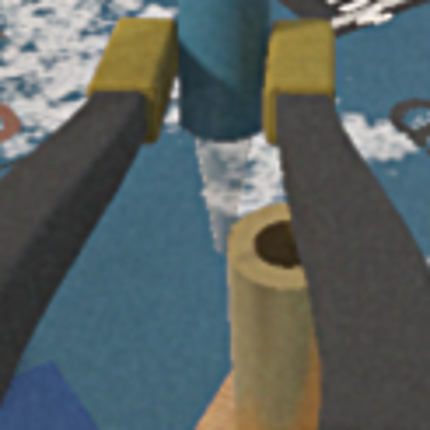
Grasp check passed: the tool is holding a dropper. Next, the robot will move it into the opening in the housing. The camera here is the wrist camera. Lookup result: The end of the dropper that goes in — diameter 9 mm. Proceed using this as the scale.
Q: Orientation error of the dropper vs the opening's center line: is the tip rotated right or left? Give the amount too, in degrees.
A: 2.5° left

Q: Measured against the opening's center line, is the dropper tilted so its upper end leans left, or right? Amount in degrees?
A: 2.5° right

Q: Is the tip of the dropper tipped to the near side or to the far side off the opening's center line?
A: Near side

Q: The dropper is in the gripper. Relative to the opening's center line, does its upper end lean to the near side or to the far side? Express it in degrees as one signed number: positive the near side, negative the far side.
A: -15.6

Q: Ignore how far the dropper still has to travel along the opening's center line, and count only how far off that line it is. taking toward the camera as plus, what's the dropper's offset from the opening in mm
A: +3.8 mm
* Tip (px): [222, 250]
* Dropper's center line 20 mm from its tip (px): [223, 129]
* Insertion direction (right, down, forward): [0.00, 0.81, 0.58]
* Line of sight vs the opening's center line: 46.8°
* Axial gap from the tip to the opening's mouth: 2.6 mm
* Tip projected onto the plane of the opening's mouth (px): [223, 262]
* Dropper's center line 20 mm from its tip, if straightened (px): [217, 148]
